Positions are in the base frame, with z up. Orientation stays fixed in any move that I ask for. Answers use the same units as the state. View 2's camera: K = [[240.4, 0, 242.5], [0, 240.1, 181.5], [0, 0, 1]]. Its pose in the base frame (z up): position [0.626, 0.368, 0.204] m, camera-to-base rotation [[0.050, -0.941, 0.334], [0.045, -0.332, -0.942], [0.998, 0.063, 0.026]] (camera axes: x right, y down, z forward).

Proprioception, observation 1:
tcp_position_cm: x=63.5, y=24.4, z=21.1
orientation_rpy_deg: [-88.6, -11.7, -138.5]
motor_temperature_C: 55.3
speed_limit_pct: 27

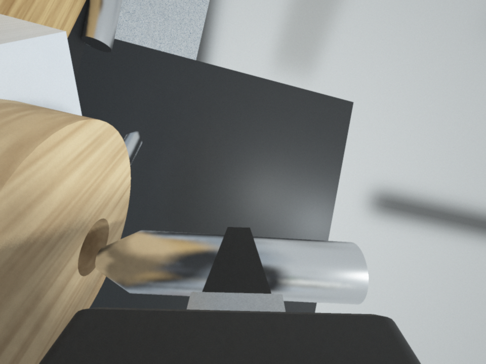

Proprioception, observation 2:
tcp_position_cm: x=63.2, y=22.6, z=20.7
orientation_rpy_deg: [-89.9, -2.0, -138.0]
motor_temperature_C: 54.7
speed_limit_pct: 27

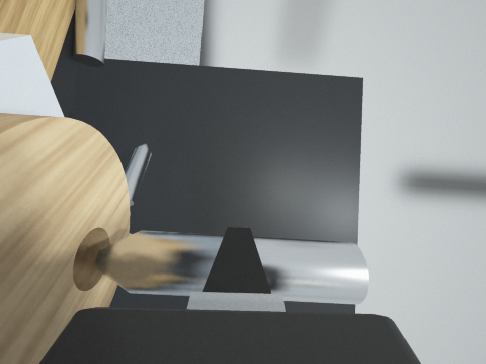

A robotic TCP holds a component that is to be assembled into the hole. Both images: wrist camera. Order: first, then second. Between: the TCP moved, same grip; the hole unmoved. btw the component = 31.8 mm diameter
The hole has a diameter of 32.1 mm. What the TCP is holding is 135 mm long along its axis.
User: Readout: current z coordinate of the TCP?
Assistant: 20.7
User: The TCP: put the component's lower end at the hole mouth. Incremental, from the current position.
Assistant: x=0.0, y=0.0, z=-0.4
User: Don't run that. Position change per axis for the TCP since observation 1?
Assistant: x=-0.3, y=-1.8, z=-0.4
